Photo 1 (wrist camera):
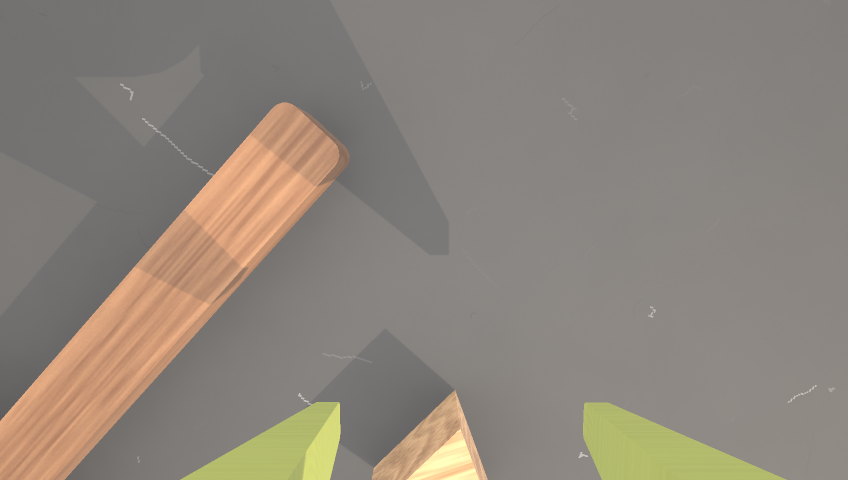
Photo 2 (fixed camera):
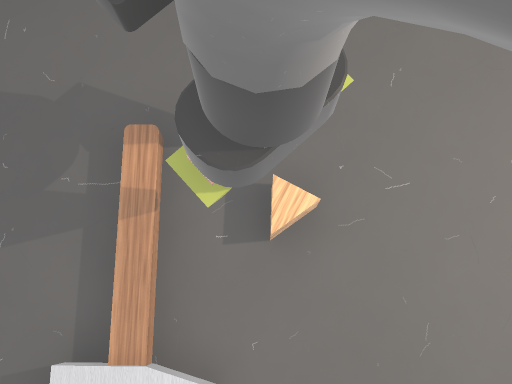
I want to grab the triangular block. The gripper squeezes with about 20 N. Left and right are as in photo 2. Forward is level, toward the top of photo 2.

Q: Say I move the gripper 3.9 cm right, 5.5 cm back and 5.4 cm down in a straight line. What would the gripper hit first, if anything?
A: The table
